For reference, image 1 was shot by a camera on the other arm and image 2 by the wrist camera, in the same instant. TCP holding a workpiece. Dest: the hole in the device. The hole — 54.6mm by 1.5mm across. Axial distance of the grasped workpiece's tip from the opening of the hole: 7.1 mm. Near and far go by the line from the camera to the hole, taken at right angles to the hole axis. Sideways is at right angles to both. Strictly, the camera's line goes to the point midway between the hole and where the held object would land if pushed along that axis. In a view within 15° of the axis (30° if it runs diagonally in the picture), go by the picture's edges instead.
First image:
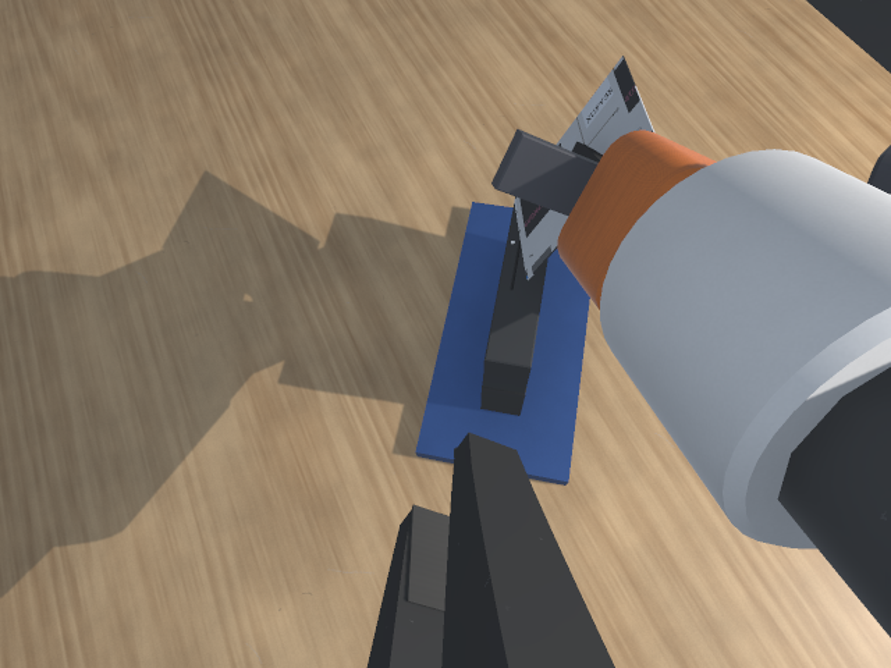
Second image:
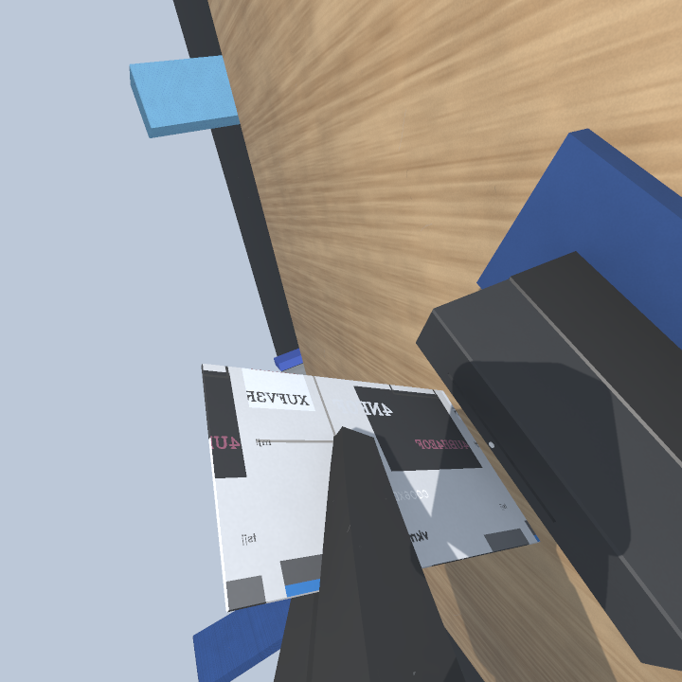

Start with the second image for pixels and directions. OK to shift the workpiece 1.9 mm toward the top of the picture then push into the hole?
Not yet. Swing the workpiece's rear end 17° toward the bottom of the picture and 26° away from the viewer, pivoting on its tip. Roll it 12° clockwise, as seen from its rear end. Then make that move, and push it straight in.
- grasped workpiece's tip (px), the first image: [520, 238]
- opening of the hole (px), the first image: [519, 243]
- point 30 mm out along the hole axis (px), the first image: [524, 206]
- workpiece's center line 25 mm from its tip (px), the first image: [549, 203]
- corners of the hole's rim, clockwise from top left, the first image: [525, 201], [528, 201], [513, 288], [510, 288]
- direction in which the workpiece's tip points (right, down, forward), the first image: [-0.44, 0.54, 0.72]
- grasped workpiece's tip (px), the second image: [484, 455]
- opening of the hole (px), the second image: [496, 441]
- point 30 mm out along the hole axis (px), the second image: [422, 483]
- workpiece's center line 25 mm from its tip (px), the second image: [427, 456]
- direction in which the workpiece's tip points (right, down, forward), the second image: [0.83, 0.15, 0.53]
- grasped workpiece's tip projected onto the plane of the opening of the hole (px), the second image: [500, 446]
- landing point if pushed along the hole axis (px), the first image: [519, 246]

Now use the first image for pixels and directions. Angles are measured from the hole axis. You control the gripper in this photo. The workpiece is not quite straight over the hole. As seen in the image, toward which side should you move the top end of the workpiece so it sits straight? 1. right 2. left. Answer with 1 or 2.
2

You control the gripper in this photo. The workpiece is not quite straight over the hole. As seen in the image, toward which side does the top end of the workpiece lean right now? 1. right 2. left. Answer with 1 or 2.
1
